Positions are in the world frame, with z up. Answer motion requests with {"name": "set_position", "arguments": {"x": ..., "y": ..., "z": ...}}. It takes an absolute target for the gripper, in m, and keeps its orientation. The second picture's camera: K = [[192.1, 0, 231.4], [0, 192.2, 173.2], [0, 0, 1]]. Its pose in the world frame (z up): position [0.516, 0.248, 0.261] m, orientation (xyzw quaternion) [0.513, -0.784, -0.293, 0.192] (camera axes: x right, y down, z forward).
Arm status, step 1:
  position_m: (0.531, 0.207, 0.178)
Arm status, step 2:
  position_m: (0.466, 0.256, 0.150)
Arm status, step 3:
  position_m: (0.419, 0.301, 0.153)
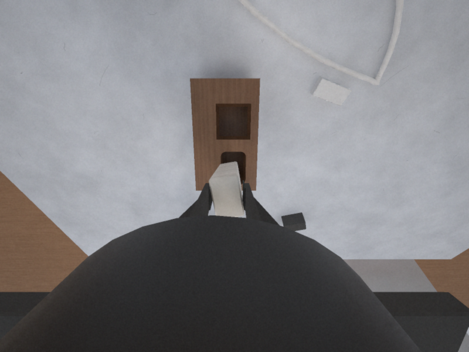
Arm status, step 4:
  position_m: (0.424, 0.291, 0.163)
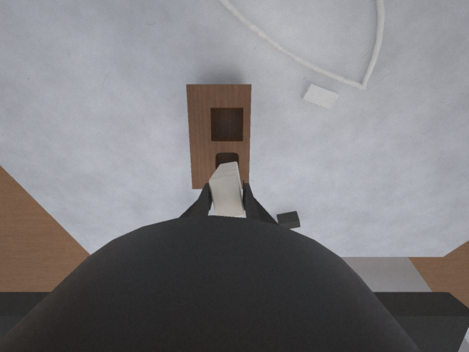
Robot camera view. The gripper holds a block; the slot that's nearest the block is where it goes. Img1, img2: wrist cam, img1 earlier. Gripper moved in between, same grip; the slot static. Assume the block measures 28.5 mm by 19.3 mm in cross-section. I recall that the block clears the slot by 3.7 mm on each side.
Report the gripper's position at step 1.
(0.531, 0.207, 0.178)
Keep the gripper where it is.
{"name": "set_position", "arguments": {"x": 0.424, "y": 0.291, "z": 0.163}}
